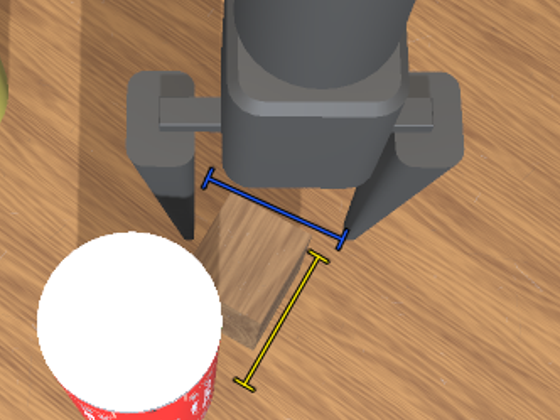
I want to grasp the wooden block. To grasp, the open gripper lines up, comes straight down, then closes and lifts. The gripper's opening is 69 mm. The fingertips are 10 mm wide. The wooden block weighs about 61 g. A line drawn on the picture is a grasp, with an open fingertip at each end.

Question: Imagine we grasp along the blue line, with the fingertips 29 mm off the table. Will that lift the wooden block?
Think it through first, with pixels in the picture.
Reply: Open fingertips: (207, 178) and (342, 239)
Way in: clear.
Between the pads: nothing. They close 6 mm to the side of it.
Answer: No.
